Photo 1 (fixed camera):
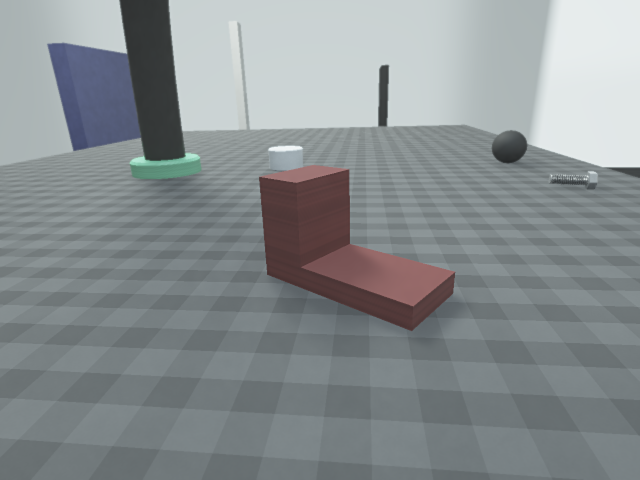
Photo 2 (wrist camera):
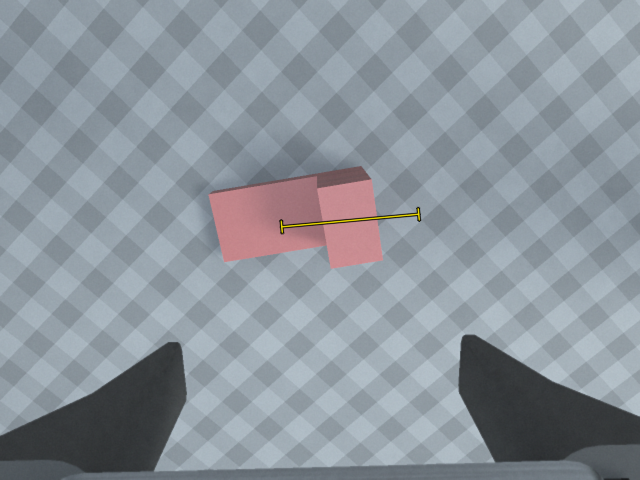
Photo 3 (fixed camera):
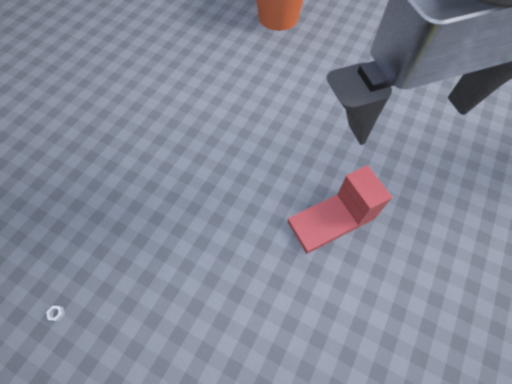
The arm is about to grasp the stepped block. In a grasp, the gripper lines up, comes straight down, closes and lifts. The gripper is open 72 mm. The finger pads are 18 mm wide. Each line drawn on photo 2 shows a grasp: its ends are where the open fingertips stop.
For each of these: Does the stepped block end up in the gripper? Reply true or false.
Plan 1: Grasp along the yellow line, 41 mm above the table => true
